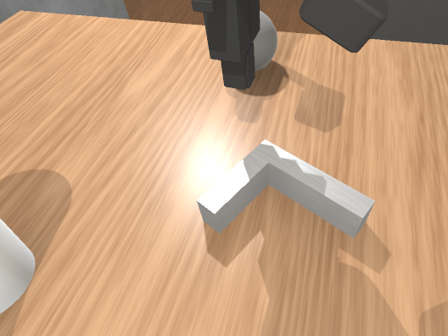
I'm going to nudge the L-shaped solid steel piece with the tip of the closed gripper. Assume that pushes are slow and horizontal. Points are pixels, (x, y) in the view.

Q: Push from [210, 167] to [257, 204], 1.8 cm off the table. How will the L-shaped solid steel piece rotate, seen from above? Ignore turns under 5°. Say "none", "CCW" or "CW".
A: CCW

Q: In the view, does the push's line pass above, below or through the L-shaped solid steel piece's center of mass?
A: Below it

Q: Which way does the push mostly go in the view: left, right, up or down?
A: right
